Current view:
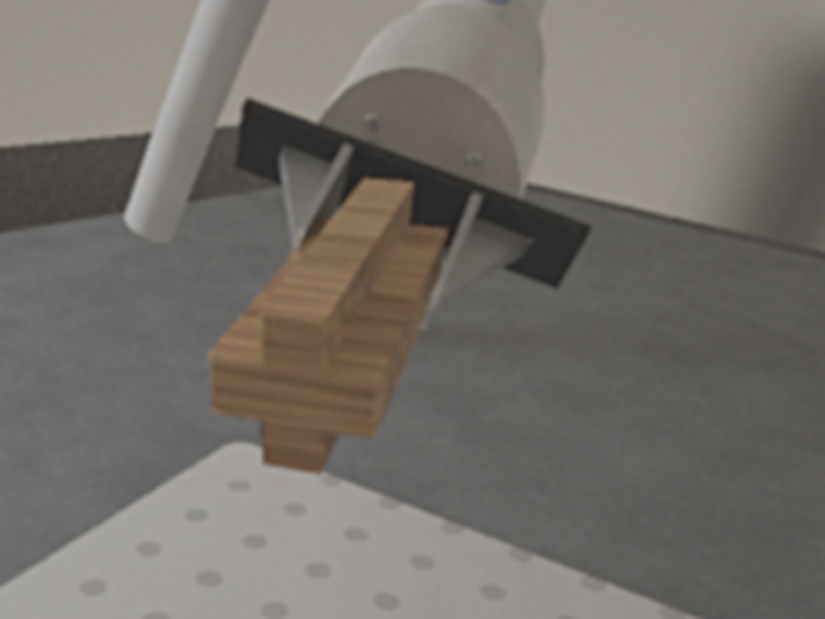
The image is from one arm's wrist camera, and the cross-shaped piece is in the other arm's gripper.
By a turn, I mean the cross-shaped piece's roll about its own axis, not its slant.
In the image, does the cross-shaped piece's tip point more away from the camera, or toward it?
toward
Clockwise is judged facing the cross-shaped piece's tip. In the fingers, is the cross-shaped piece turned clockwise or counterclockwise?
counterclockwise
